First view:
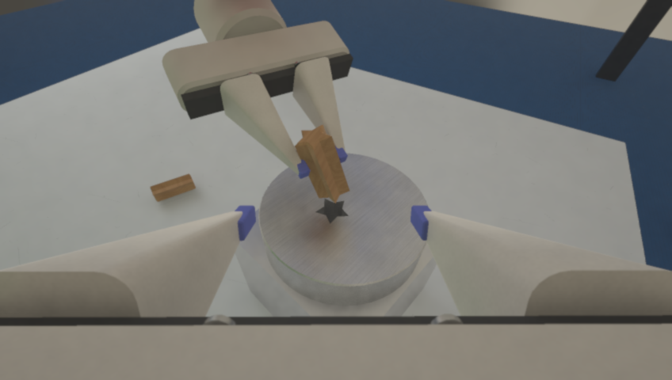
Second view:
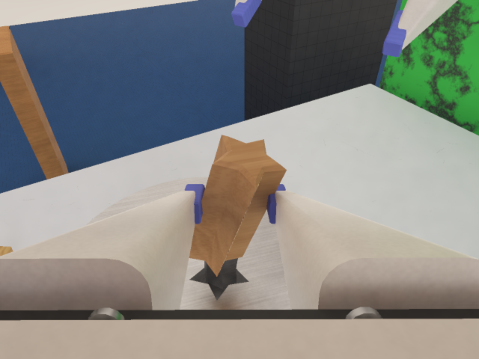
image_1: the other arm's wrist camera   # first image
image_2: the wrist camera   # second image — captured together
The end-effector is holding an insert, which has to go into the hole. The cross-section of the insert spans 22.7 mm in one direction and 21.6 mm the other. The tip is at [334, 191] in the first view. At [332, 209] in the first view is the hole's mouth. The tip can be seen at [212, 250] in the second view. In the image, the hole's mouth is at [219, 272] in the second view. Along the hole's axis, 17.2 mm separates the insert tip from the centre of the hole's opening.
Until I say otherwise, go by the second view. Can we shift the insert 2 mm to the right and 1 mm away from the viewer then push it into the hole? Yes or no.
No. Tilt the insert's top 15° to the left and 8° away from the viewer, pivoting on its tip. Twist it 12° clockwise, as seen from its top. Then make that move, and guide it straight in.
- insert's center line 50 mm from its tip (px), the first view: [313, 138]
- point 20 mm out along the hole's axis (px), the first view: [333, 191]
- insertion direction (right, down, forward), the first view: [-0.03, 0.67, 0.74]
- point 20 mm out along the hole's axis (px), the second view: [217, 242]
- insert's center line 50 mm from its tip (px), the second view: [247, 160]
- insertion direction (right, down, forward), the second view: [0.01, 0.77, 0.63]
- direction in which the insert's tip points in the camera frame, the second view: [-0.25, 0.68, 0.68]
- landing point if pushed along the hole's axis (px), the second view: [215, 275]
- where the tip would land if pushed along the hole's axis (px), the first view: [333, 207]
